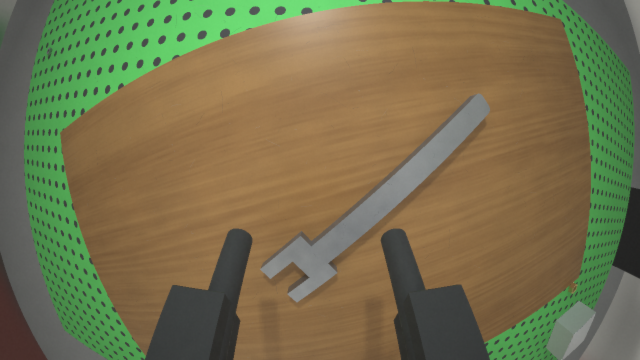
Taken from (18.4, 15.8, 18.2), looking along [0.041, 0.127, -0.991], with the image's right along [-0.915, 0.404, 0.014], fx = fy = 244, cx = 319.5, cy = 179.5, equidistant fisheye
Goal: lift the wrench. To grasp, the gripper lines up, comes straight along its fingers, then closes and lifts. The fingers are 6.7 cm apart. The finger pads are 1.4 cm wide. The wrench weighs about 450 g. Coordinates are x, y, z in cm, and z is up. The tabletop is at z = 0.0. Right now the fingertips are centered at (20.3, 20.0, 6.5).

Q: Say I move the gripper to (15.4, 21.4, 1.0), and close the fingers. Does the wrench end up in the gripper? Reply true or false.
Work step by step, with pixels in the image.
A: Open fingertips: (339, 202) and (424, 200)
Their height above the table: 1.0 cm
Way in: clear.
The fingers overlap it by 0.5 cm from their tips.
They meet a corner or a slope.
That's too steep for friction to hold.
Answer: false
